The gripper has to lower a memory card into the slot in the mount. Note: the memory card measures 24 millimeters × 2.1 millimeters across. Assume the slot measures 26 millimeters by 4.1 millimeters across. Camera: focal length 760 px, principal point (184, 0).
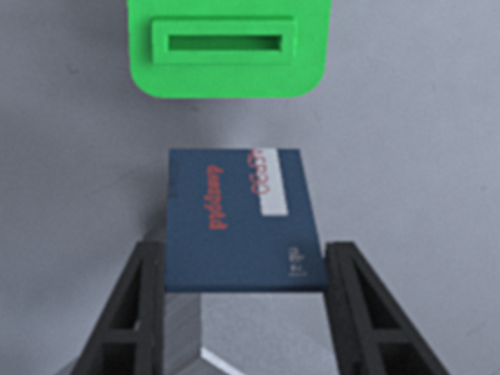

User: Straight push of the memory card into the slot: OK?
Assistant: Yes. It's lined up and straight, so push it straight in.

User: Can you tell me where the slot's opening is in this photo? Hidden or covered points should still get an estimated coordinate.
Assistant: (223, 44)

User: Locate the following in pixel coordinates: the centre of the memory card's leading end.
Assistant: (234, 152)

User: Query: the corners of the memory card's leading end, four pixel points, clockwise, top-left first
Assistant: (169, 148), (299, 148), (298, 157), (169, 157)

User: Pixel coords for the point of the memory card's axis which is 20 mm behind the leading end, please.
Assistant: (241, 230)

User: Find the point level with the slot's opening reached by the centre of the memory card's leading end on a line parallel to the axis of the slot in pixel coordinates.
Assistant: (224, 43)

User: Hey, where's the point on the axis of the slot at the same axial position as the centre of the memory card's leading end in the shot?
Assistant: (233, 153)

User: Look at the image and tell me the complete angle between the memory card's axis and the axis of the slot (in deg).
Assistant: 0.2
